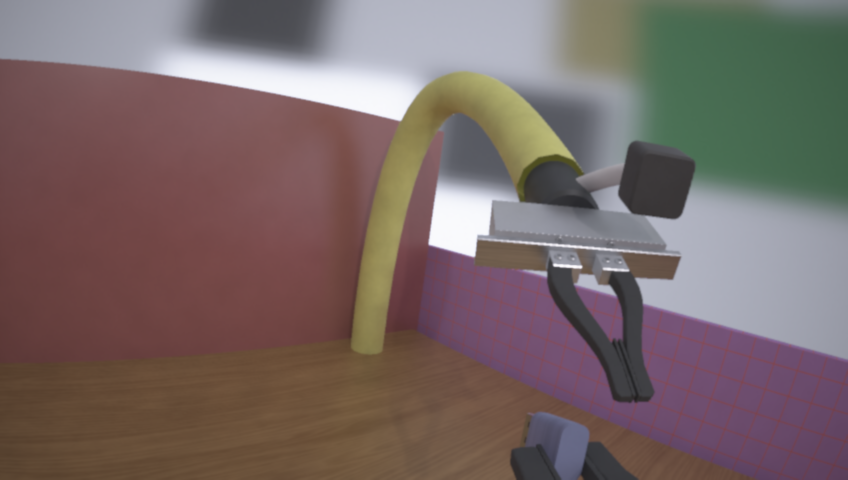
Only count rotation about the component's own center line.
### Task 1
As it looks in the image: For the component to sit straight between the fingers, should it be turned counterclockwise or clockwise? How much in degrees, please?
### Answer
counterclockwise, 11°
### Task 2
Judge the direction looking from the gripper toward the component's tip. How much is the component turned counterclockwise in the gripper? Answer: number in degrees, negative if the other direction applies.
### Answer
-11
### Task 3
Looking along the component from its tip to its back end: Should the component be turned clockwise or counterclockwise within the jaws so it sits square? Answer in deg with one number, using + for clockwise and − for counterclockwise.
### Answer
11
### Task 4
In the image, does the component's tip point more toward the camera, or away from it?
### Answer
away
